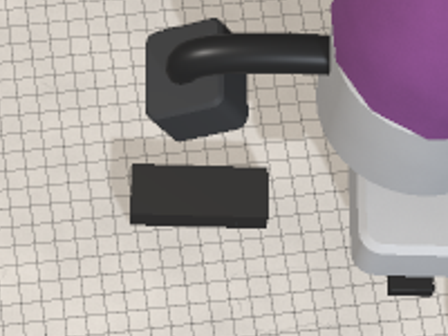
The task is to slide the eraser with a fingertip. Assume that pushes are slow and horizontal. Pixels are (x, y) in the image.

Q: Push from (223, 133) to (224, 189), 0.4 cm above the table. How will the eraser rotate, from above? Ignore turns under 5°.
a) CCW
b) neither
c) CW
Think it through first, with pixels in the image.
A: In the image, it goes mostly down.
The center of mass is at (198, 196).
The push's line passes right of the center of mass.
Pushing down, right of the center of mass, turns it clockwise.
Answer: c
